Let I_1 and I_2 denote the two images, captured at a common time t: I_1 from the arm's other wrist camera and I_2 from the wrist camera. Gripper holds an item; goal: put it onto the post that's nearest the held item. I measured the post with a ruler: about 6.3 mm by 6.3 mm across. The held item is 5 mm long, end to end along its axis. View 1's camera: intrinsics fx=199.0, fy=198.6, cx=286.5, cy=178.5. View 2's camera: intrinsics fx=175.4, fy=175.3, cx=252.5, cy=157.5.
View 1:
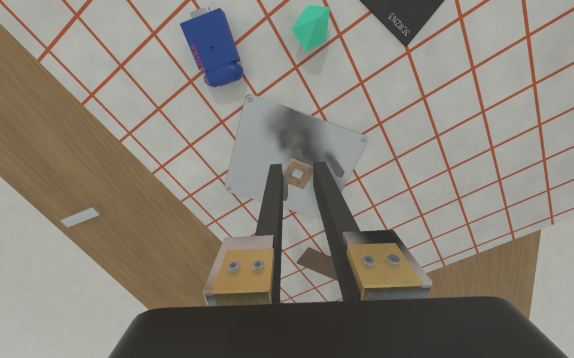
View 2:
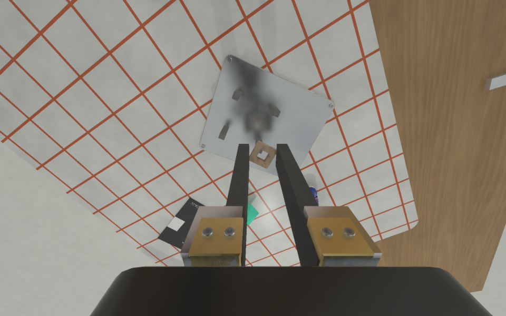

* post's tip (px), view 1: [298, 160]
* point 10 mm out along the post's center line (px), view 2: [260, 154]
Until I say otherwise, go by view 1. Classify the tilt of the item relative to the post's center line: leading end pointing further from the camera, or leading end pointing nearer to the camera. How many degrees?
Can't tell exactly from this view: probably between 9° nearer and 23° further. I'd look again from closer, or from another side.
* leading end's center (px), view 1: [297, 172]
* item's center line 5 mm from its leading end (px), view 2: [262, 155]
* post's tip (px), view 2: [259, 150]
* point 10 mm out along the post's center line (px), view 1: [299, 164]
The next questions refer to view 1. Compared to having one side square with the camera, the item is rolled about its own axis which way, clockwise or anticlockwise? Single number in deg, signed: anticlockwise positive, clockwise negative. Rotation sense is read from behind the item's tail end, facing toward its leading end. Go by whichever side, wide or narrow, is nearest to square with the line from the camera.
-31
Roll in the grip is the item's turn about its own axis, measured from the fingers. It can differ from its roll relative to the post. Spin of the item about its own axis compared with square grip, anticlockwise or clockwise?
clockwise
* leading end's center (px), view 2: [262, 153]
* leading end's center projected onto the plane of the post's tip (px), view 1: [296, 165]
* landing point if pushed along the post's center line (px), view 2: [261, 147]
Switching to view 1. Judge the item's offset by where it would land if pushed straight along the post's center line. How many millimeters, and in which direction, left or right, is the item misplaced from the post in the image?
2.2 mm, left
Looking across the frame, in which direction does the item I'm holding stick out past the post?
To the left.
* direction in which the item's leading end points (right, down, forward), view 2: [0.00, -0.37, 0.93]
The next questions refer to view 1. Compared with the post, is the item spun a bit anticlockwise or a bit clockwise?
clockwise
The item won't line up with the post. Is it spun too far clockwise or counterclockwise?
It's spun 5° too far clockwise.
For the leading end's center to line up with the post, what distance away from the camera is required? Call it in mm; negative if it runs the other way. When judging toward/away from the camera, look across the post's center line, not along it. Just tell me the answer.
-4.2
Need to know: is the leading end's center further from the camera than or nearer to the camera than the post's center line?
further
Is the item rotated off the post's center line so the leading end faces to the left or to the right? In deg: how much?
Can't tell exactly from this view: somewhere between 16° left and 15° right. I'd look again from closer, or from another side.
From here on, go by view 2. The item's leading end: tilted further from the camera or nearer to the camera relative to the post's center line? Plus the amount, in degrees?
Can't tell exactly from this view: probably between 1° nearer and 31° further. I'd look again from closer, or from another side.
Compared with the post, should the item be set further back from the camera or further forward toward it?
Further back
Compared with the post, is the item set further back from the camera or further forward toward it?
Further forward
